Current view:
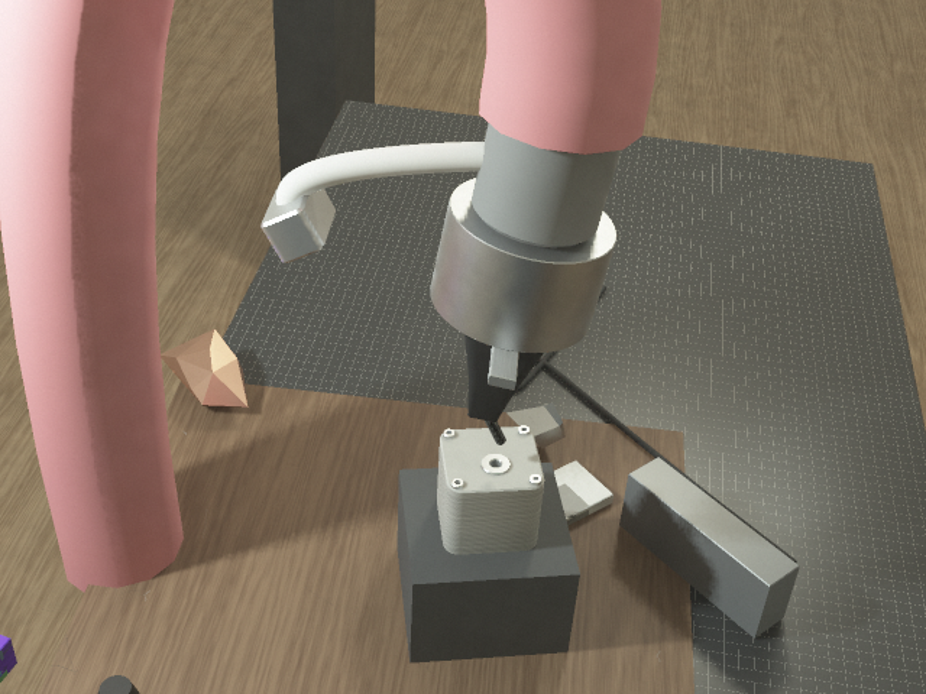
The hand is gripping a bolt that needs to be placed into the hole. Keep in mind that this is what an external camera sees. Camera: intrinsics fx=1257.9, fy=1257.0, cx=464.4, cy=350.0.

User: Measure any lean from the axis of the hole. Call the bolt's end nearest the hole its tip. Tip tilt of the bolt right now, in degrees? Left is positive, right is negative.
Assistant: -22°

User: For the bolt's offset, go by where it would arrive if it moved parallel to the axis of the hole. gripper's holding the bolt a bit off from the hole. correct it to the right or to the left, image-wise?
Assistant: to the left

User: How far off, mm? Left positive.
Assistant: -1.8 mm

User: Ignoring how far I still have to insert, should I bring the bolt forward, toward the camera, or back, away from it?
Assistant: I should bring it forward.

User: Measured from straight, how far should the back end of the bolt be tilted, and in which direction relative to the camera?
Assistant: 10°, away from the camera

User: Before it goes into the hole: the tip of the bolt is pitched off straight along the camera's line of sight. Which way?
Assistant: Away from the lens

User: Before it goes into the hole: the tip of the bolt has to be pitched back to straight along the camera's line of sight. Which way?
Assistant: Toward the lens
